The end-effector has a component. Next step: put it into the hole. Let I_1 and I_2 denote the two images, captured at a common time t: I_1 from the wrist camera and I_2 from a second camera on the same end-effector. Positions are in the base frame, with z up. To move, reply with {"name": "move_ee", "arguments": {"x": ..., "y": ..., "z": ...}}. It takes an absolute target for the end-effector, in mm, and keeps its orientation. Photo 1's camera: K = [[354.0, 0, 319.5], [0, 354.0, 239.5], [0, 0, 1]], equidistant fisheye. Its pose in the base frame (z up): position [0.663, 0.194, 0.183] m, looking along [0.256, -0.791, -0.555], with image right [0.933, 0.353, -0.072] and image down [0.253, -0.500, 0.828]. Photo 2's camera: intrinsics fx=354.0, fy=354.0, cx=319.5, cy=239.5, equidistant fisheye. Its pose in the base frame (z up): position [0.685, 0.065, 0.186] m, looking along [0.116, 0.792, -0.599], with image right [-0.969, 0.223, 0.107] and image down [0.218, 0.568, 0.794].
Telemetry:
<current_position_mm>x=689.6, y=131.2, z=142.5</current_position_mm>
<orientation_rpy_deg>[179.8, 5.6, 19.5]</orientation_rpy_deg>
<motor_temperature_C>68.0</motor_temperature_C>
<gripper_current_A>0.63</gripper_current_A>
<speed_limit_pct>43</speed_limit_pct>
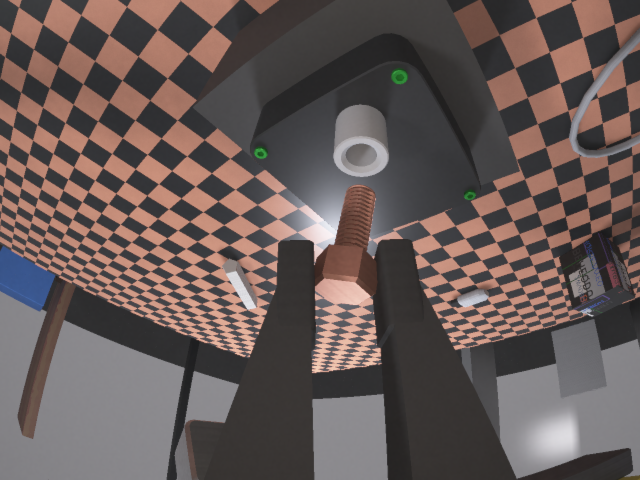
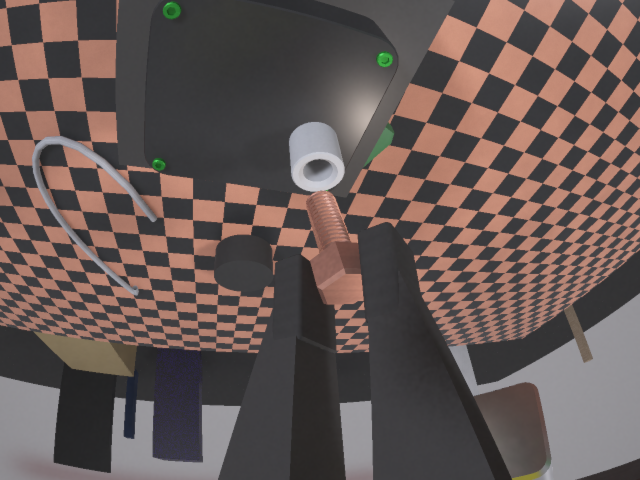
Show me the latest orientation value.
[179.8, 5.6, 19.5]
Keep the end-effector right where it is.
{"name": "move_ee", "arguments": {"x": 689.6, "y": 131.2, "z": 142.5}}
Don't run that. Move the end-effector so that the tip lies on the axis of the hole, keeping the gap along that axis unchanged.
{"name": "move_ee", "arguments": {"x": 689.1, "y": 132.5, "z": 142.5}}
